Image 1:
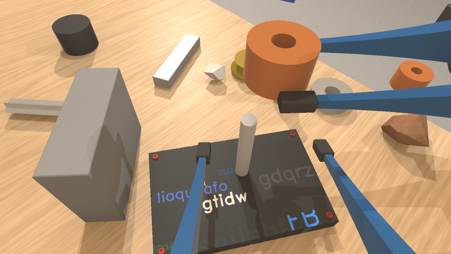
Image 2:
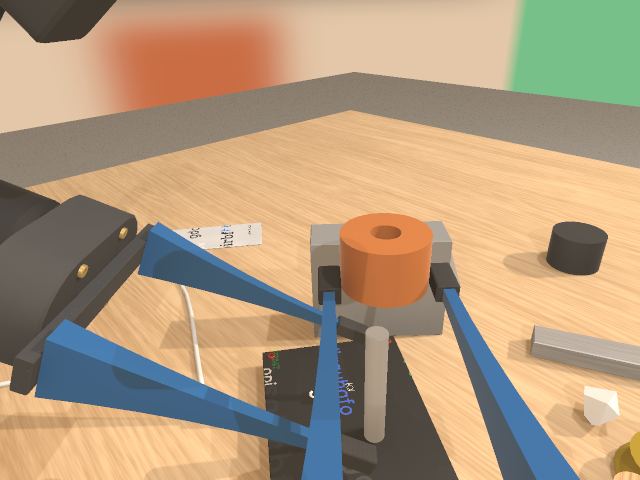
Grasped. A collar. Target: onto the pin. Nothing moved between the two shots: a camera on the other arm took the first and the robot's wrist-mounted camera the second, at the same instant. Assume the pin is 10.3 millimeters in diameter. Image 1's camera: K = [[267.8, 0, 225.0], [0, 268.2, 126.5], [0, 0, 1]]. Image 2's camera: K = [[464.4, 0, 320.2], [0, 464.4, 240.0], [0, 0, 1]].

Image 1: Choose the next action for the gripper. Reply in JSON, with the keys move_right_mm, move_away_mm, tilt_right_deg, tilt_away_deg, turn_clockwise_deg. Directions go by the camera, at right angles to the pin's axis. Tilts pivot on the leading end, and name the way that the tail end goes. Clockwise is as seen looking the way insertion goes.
{"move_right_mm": -10.2, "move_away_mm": -3.5, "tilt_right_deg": 0, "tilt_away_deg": 0, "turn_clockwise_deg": 0}
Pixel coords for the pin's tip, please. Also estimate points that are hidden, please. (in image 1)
[249, 119]
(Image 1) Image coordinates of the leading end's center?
[275, 77]
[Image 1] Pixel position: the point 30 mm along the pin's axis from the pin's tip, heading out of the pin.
[254, 83]
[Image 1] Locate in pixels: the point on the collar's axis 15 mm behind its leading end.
[280, 53]
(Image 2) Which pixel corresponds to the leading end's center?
[383, 282]
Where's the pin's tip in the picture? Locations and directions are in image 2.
[377, 333]
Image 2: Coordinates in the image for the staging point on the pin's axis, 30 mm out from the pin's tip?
[378, 276]
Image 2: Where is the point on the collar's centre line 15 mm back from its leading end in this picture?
[385, 248]
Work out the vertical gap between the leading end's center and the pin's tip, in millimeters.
34
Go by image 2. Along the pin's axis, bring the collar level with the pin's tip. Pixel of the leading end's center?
[381, 349]
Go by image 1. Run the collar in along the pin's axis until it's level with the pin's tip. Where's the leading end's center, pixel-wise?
[266, 118]
